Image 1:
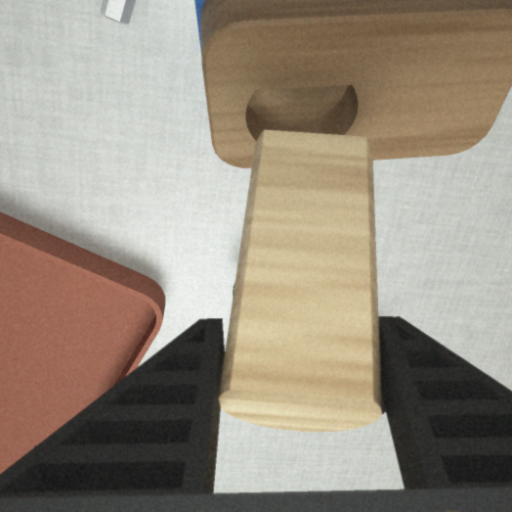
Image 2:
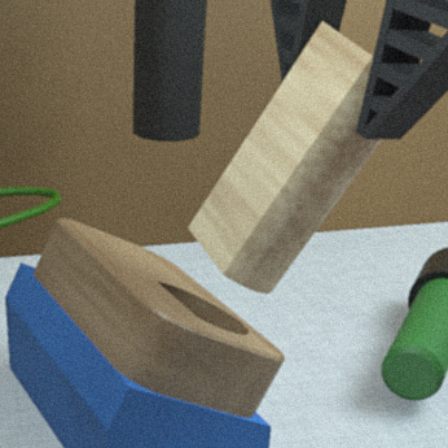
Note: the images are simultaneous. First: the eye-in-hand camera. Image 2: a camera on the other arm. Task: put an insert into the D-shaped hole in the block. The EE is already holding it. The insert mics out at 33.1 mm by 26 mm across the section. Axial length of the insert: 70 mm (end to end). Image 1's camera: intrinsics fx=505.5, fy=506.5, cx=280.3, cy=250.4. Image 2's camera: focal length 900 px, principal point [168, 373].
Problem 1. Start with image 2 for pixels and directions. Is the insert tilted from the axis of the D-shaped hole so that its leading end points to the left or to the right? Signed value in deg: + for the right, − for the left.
-6.8
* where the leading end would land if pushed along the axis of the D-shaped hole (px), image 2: [203, 308]
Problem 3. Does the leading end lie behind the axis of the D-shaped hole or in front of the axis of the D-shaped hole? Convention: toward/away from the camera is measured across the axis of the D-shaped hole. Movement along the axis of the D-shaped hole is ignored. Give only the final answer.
behind
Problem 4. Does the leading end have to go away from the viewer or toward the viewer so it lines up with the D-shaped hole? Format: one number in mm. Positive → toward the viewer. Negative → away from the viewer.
2
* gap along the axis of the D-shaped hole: 17 mm
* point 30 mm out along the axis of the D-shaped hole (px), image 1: [317, 191]
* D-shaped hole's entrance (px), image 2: [200, 307]
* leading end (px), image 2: [227, 260]
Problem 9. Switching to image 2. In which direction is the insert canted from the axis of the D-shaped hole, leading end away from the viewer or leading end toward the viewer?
away
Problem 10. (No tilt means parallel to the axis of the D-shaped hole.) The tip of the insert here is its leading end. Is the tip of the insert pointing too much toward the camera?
No
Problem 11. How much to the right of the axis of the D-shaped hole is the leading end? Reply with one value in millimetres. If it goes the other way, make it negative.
1
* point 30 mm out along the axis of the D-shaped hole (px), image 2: [246, 219]
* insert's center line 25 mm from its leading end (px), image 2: [274, 191]
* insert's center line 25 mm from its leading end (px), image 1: [308, 230]
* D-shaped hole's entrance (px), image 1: [302, 114]
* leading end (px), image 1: [312, 158]
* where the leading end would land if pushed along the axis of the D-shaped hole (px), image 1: [304, 118]
